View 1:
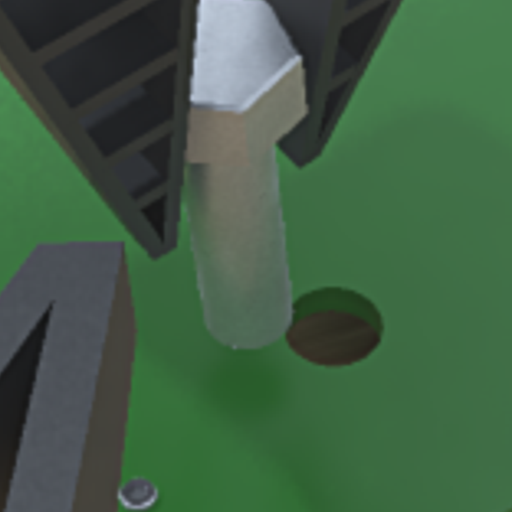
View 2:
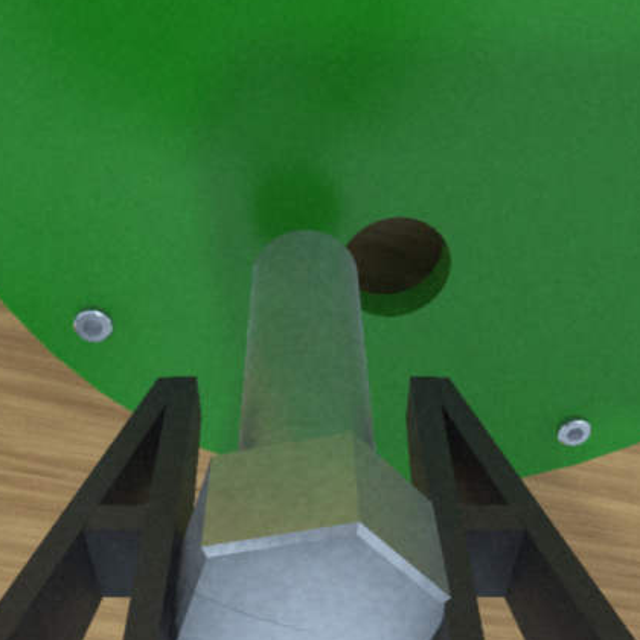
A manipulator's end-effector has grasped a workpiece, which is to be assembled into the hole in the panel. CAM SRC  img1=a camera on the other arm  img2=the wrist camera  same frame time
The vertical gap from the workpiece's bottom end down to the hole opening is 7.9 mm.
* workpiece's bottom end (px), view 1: (248, 313)
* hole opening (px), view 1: (333, 326)
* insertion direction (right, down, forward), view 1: [-0.05, 0.60, 0.80]
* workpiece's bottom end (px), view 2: (305, 278)
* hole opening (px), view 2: (394, 268)
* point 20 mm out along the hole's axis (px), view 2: (420, 367)
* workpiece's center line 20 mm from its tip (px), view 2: (306, 383)
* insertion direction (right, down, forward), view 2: [-0.06, -0.64, 0.76]
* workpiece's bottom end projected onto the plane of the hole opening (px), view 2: (300, 243)
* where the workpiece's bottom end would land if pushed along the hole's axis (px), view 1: (249, 349)
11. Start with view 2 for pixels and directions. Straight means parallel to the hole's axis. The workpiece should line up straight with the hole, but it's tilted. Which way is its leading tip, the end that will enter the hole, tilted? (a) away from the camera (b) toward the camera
a
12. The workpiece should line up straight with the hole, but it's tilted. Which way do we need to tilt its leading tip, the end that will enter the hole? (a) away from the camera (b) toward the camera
b
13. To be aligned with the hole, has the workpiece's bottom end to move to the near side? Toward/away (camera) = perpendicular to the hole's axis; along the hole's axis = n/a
no
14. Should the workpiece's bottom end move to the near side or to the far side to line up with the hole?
far side
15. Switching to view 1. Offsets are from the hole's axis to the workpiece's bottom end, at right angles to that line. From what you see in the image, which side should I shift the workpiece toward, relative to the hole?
The right
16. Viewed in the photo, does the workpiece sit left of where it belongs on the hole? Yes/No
Yes
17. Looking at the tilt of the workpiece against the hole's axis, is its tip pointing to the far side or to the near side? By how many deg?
0.4 degrees to the far side
